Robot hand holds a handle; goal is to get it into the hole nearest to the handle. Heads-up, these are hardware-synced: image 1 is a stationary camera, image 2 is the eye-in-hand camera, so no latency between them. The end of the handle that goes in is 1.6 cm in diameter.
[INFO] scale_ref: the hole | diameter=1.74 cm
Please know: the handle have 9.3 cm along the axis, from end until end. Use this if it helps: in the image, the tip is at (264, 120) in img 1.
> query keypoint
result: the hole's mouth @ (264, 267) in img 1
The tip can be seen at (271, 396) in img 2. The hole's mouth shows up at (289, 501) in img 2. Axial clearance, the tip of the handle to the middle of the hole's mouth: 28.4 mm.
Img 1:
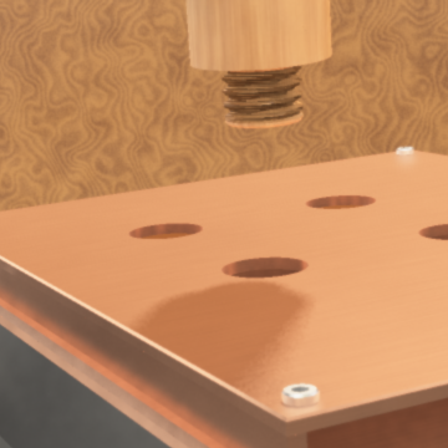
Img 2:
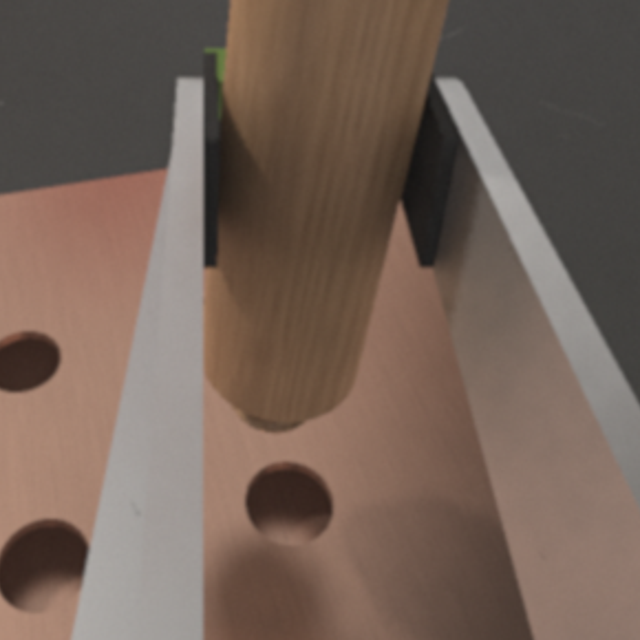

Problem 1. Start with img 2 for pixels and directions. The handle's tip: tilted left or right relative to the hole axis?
Left
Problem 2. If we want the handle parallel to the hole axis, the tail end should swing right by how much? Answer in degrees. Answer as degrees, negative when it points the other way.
-3
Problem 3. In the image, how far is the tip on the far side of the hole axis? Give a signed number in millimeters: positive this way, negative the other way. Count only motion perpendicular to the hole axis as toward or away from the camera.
2.0
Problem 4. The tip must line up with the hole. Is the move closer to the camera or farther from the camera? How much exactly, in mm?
2.0 mm closer
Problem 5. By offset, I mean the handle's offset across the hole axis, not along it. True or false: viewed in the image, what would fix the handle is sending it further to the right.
True
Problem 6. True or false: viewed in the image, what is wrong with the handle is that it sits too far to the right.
False
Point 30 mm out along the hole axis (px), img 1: (256, 116)
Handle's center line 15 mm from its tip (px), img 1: (259, 43)
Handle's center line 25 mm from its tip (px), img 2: (287, 301)
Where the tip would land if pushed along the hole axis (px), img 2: (265, 489)
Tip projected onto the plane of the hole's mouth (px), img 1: (271, 261)
